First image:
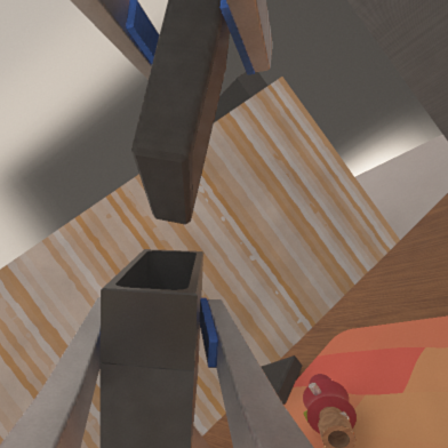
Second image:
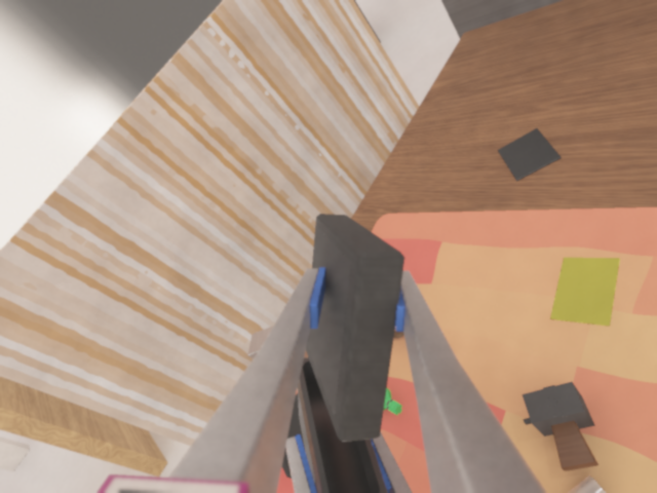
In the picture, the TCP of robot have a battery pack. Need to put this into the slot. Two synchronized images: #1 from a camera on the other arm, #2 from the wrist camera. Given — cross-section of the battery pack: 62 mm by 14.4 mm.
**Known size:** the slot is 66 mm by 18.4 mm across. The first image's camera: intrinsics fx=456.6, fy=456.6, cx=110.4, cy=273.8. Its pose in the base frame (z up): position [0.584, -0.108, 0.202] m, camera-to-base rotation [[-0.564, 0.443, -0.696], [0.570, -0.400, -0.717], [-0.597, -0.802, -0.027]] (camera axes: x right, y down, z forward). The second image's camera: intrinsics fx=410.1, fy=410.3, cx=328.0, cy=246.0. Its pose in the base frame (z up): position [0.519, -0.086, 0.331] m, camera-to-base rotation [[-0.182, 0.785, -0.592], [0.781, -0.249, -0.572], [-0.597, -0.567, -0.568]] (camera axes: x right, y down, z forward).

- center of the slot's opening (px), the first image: [163, 265]
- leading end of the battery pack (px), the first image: [165, 196]
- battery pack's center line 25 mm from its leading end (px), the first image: [183, 120]
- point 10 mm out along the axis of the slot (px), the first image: [164, 233]
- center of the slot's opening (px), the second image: [336, 420]
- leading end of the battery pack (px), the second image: [336, 387]
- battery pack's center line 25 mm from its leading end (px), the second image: [342, 328]
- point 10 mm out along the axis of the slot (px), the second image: [336, 406]
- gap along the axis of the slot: 21.2 mm
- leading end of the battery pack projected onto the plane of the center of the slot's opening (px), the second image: [335, 418]
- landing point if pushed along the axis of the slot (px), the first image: [163, 265]

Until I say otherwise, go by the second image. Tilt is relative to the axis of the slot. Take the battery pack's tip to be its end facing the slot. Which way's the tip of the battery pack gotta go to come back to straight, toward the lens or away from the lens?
Away

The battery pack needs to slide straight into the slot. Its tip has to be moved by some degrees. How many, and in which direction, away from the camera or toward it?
21.2 degrees, away from the camera.

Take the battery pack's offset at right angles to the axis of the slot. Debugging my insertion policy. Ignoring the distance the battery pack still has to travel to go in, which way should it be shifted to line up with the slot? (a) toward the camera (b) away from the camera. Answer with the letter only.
a

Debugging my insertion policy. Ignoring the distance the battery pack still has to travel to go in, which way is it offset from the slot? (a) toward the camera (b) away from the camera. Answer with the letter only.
b

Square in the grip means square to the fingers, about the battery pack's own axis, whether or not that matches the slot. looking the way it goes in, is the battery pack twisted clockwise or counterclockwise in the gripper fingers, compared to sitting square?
counterclockwise

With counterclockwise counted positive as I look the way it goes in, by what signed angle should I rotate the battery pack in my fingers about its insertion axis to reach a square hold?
-17.7°

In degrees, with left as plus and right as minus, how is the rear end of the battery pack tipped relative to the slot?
-4.1°

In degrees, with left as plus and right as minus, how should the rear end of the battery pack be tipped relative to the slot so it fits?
+4.1°

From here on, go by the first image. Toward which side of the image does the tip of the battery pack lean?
Left

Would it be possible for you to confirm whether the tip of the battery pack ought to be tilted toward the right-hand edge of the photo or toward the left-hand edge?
It ought to be tilted toward the right-hand edge.
